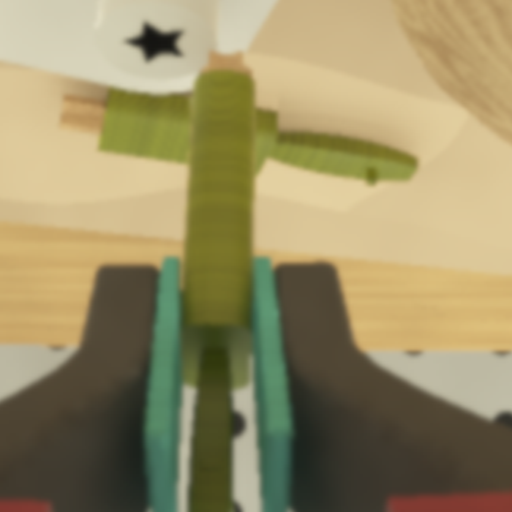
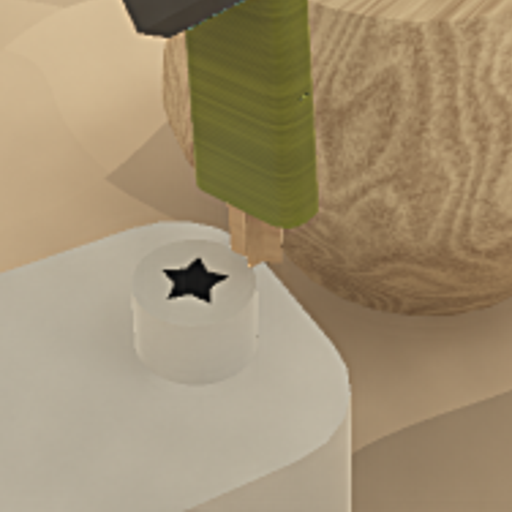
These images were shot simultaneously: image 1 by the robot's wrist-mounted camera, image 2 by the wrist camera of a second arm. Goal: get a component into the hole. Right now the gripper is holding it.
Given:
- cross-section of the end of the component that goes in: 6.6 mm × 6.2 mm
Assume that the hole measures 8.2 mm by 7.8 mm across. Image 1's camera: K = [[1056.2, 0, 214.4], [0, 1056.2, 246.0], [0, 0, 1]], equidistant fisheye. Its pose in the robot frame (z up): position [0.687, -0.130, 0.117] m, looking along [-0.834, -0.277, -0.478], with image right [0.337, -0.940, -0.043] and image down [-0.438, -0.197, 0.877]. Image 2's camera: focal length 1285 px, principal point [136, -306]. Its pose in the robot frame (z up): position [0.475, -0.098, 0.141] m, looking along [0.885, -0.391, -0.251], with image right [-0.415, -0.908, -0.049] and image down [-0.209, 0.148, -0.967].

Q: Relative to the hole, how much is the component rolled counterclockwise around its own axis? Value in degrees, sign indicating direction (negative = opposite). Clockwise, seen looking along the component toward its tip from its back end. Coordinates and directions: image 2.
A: +20

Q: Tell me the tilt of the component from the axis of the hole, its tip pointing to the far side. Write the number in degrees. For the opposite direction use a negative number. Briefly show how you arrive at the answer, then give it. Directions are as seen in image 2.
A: Tip at [259, 252]
30 mm back along its center line: [245, 22]
If it were straight, that would be at [253, 26]
The difference has a component of 5.4 px to the far side
At about 4.38 px/mm, that's 5.4 / 4.38 = 1.2 mm
Its back end leans asin(1.2 / 30) = 2° that way, so its tip points to the near side
So: -2

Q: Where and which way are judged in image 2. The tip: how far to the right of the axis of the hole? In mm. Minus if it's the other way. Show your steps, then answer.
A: Tip at [259, 252], hole at [193, 280]
Gap along the axis ≈ 0.6 mm
Pushed straight in, it lands at [259, 256]
Its miss has a component of 67.1 px right
Scale that way ≈ 8.43 px/mm
Offset = 67.1 / 8.43 = 8.0 mm
So: +8.0

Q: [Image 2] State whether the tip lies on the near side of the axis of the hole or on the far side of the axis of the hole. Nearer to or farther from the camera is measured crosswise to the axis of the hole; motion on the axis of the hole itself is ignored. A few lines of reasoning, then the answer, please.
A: Image 2: tip at [259, 252], hole at [193, 280]
Image 1: tip at [226, 64], hole at [156, 42]
Let g be the gap along the axis, d the offset away from image 2's camera, and s the offset to the right in image 2
s ≈ 8.0 mm
In image 2 it looks 2.9 mm out along the axis: 0.78 g + 0.63 d - 0.02 s = 2.9
In image 1 it looks 1.8 mm out along the axis: 0.77 g - 0.48 d + 0.41 s = 1.8
Solving: g = 0.6 mm, d = 4.1 mm
So: Far side

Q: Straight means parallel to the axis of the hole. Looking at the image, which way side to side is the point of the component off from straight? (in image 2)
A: Right

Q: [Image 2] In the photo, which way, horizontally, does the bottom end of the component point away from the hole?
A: Right

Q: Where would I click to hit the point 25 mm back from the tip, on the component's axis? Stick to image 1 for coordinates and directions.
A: [220, 239]

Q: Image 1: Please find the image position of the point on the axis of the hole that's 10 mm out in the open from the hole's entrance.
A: [149, 110]

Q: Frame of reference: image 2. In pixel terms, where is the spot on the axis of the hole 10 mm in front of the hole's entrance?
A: [190, 207]

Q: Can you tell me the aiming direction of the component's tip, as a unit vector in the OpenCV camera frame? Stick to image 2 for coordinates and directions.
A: [0.08, 0.97, 0.21]

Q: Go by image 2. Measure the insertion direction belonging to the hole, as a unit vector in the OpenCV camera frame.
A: [0.05, 0.97, 0.25]

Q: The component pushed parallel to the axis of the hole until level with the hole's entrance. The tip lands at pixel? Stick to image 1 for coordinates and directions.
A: [226, 60]

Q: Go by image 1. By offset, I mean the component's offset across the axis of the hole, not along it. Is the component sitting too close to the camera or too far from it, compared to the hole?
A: Too far

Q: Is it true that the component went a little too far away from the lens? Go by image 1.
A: Yes
